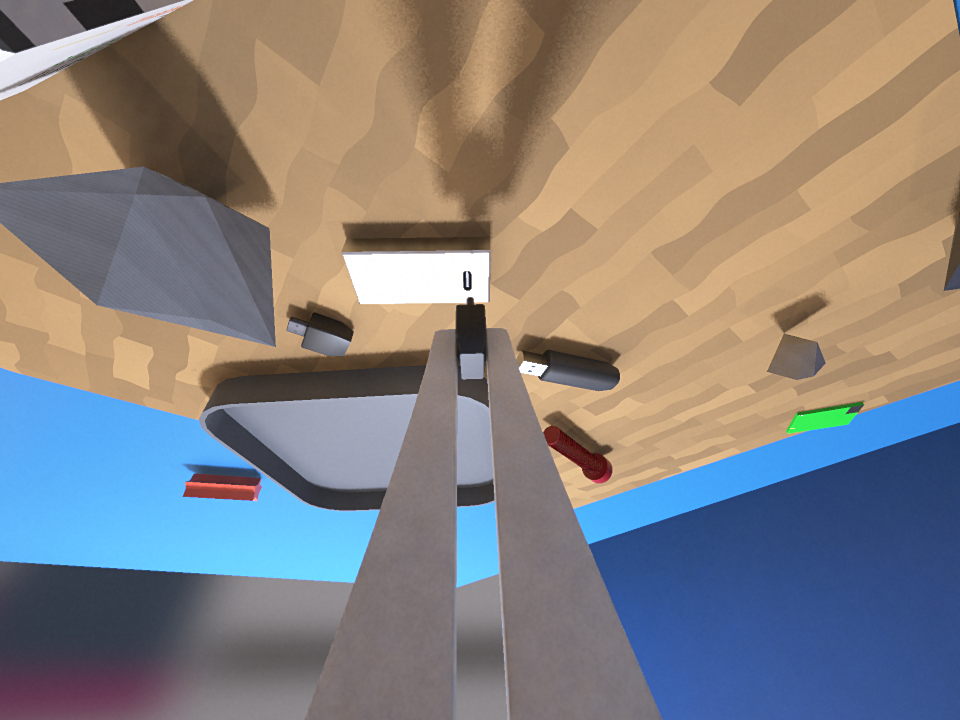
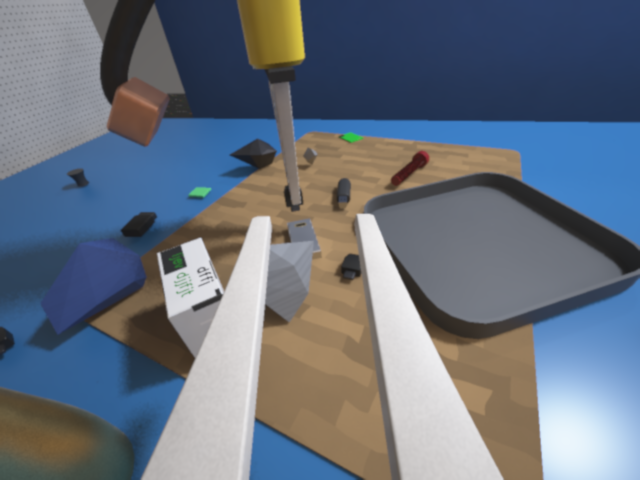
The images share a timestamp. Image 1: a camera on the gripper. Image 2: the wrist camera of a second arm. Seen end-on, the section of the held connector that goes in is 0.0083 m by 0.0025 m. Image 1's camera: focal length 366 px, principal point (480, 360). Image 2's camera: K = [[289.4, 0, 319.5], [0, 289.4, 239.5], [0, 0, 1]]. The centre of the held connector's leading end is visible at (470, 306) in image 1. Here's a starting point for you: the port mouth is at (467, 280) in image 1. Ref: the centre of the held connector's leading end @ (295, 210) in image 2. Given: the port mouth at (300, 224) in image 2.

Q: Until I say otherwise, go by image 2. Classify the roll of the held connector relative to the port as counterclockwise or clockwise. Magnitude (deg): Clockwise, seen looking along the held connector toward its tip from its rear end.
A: 0 degrees
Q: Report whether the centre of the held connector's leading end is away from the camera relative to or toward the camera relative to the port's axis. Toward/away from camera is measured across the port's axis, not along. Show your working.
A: Image 2: tip at (295, 210), port at (300, 224)
Image 1: tip at (470, 306), port at (467, 280)
Let g be the gap along the axis, d the offset away from image 2's camera, and s the offset to the right in image 2
s ≈ -2.4 mm
In image 2 it looks 13.0 mm out along the axis: 0.81 g + 0.59 d = 13.0
In image 1 it looks 1.1 mm across the axis (right is positive): 1.0 d - 0.03 s = 1.1
Solving: g = 15.3 mm, d = 1.0 mm
Final answer: away
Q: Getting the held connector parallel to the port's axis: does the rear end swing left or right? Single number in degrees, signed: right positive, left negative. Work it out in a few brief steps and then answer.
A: Tip at (295, 210)
10 mm back along its center line: (294, 200)
If it were straight, that would be at (294, 201)
The difference has a component of 0.0 px right
At about 1.16 px/mm, that's 0.0 / 1.16 = 0.0 mm
Its rear end leans asin(0.0 / 10) = 0° that way
Final answer: 0
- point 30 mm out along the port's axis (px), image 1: (466, 346)
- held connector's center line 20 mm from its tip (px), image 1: (471, 354)
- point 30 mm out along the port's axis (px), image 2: (296, 196)
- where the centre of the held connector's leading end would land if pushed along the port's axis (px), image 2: (297, 224)
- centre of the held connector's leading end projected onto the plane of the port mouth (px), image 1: (470, 275)
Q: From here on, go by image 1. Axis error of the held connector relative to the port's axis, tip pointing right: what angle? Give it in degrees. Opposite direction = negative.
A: -1
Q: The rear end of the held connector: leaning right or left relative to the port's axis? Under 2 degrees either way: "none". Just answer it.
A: none
